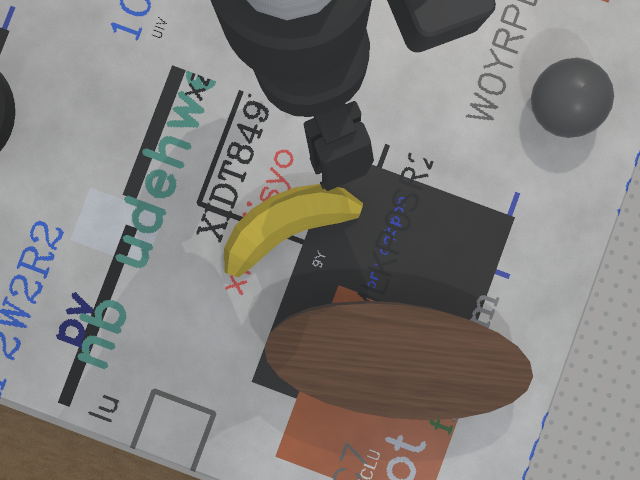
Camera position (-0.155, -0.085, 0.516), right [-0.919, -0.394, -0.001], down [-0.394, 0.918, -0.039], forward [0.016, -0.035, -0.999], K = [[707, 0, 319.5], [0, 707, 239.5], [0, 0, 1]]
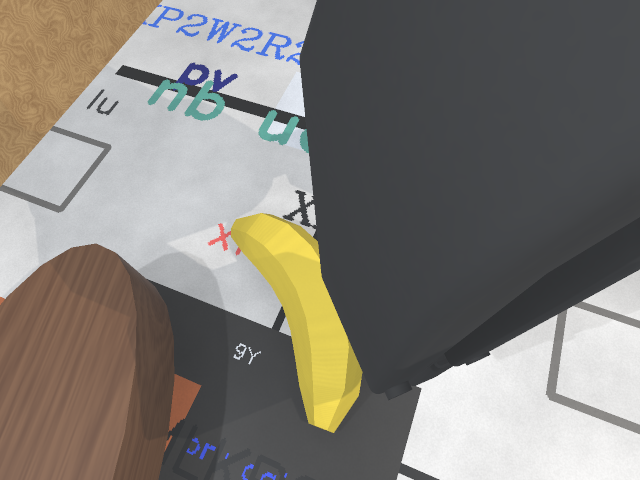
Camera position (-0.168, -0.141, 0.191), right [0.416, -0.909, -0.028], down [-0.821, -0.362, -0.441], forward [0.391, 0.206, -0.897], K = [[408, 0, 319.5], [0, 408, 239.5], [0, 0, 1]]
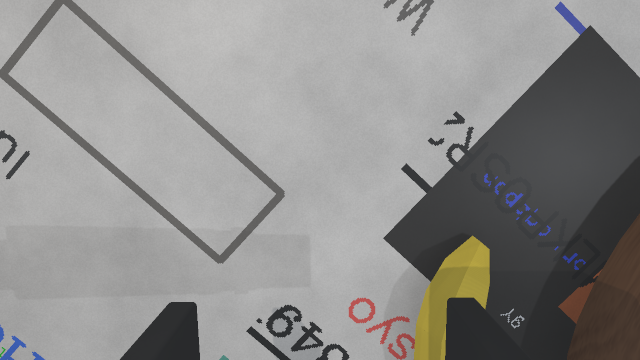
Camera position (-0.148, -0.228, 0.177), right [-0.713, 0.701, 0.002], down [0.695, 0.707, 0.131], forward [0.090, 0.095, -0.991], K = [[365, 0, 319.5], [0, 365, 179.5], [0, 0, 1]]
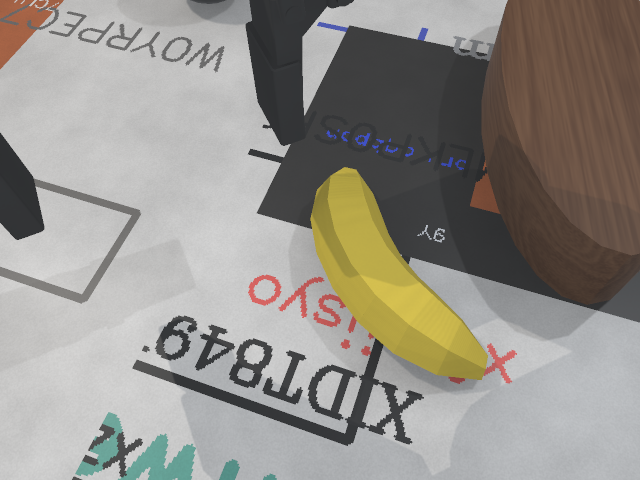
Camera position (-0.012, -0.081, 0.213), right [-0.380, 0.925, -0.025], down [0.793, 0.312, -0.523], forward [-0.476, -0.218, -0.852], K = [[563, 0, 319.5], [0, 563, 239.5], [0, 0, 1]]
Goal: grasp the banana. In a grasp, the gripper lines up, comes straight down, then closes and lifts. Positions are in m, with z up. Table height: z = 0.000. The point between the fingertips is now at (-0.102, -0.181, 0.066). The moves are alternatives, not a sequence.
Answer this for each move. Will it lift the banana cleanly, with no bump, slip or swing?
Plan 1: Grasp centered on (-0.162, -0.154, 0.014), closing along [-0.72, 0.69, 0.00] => No
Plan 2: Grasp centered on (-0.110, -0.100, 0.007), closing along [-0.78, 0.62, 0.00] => Yes
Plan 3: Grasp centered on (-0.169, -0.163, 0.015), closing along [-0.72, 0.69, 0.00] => No
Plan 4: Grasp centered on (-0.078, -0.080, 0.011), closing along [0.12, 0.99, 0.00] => No
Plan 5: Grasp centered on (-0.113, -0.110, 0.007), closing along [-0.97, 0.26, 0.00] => Yes
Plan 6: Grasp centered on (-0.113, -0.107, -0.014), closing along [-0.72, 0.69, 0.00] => No
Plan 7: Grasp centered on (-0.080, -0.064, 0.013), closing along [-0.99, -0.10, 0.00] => No
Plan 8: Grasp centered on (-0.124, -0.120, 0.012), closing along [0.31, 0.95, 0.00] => No
